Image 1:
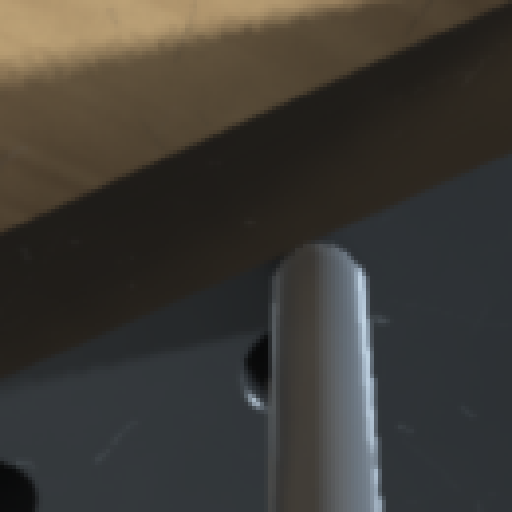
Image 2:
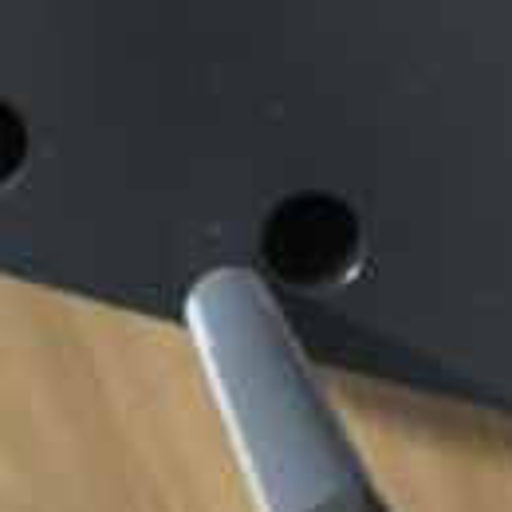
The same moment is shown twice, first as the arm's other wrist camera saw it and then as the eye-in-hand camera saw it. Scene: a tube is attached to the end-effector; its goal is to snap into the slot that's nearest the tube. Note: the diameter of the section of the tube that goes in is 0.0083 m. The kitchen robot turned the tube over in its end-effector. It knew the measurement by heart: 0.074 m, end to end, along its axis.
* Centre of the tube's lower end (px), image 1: [318, 280]
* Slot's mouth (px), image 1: [294, 370]
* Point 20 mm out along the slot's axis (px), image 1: [318, 492]
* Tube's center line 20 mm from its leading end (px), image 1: [321, 410]
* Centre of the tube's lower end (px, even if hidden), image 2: [228, 305]
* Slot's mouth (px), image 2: [313, 242]
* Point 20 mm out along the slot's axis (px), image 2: [331, 310]
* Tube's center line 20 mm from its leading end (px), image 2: [264, 383]
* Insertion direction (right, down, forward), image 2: [-0.06, -0.18, 0.98]
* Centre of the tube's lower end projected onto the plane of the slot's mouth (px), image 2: [228, 303]
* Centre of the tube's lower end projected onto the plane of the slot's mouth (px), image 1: [318, 276]
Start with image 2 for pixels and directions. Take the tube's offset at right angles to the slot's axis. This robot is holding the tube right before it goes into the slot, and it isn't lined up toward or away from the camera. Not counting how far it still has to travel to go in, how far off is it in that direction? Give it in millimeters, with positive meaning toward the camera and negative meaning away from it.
-4.7 mm
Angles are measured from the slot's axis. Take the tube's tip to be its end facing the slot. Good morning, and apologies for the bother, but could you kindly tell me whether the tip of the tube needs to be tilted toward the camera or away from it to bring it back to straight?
Away
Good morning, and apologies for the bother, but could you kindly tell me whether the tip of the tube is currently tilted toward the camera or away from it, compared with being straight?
Toward
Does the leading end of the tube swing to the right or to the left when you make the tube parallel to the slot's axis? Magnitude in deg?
7° right
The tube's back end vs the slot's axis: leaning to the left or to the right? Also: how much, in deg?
7° right
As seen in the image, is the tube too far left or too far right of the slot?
Too far left
